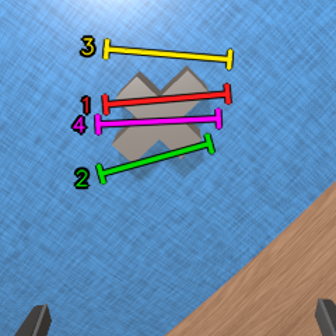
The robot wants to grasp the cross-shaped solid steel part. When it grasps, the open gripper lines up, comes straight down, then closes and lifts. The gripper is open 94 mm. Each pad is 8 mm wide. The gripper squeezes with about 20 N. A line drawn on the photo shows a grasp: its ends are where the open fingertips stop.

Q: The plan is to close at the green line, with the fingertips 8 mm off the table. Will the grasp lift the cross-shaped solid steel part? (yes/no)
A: no
